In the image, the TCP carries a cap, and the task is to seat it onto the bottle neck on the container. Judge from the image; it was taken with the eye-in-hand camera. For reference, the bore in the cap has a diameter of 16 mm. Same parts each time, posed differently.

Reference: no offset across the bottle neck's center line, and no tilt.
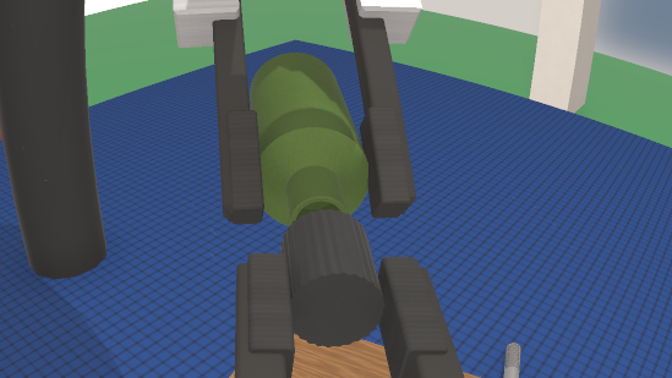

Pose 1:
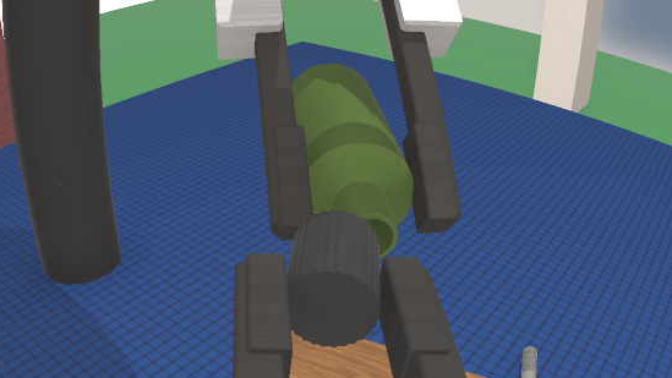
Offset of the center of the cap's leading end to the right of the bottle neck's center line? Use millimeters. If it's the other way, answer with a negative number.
-8.6
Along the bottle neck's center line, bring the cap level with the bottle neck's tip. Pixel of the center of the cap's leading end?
[332, 230]
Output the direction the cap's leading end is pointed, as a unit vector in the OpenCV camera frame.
[0.20, -0.59, 0.78]

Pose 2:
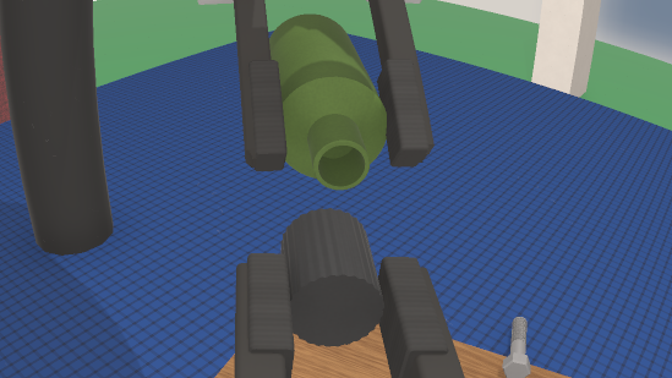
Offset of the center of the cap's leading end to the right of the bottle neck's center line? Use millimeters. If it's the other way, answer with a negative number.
-8.4
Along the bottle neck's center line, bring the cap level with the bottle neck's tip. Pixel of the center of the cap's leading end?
[315, 198]
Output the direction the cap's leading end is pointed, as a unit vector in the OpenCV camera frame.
[0.03, -0.63, 0.77]

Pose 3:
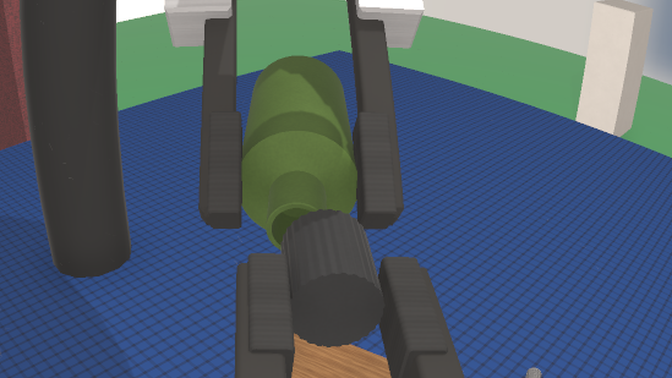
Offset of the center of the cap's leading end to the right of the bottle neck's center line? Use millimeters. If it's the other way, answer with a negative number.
6.5
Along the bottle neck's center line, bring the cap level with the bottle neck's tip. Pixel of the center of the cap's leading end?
[323, 239]
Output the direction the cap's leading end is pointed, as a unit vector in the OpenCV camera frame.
[0.03, -0.61, 0.79]

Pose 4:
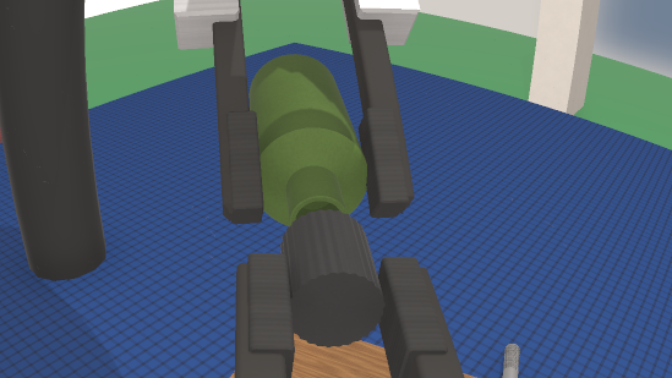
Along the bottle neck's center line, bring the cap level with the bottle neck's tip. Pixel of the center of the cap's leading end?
[318, 219]
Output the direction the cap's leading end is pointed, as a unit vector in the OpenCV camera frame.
[0.03, -0.61, 0.80]
